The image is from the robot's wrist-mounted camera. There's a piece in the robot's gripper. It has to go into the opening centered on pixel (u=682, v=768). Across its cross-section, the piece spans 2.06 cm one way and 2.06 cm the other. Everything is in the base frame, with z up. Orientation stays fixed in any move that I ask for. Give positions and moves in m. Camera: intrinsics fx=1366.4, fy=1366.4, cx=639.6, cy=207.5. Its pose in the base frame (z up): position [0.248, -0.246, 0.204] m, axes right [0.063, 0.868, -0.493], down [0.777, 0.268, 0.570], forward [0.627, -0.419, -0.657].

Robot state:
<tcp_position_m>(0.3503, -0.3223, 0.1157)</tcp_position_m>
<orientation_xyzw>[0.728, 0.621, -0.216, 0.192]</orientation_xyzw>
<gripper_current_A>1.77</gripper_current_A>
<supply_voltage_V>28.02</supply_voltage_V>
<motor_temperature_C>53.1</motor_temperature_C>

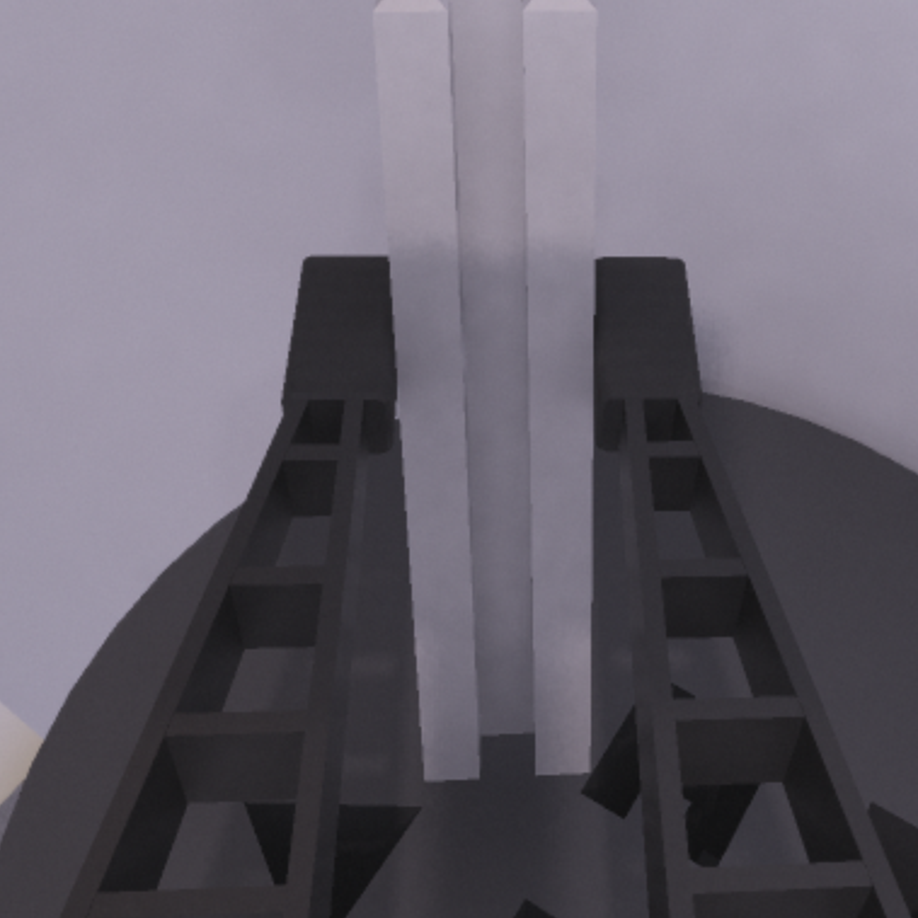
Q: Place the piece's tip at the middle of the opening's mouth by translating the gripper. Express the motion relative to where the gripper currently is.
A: (0.0171, 0.0185, -0.0126)
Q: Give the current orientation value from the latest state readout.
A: [0.728, 0.621, -0.216, 0.192]
